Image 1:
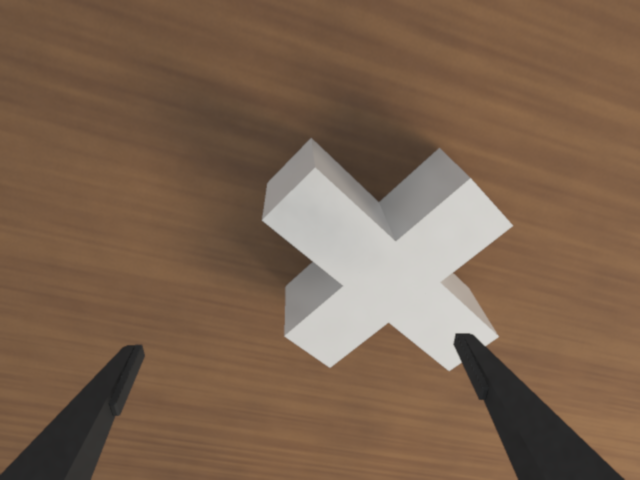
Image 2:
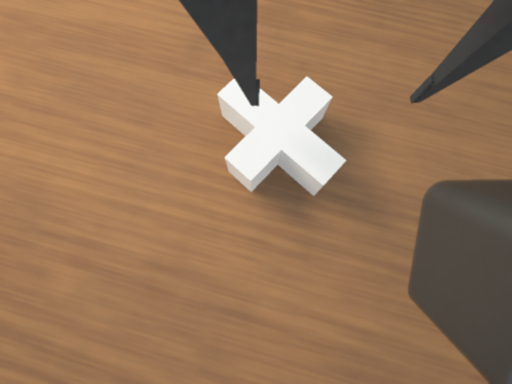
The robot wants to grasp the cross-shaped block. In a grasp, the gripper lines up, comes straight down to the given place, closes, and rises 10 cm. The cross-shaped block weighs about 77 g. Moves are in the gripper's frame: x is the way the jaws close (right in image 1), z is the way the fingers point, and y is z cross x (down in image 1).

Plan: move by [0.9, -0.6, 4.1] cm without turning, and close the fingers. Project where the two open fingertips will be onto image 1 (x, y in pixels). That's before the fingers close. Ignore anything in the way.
[203, 251] and [442, 245]

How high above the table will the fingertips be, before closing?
0.9 cm

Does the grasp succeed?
Yes

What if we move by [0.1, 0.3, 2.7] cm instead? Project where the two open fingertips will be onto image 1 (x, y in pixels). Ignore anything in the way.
[176, 298] and [430, 290]

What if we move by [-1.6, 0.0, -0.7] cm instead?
[68, 371] and [399, 358]

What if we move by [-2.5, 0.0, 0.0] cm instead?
[47, 352] and [363, 341]
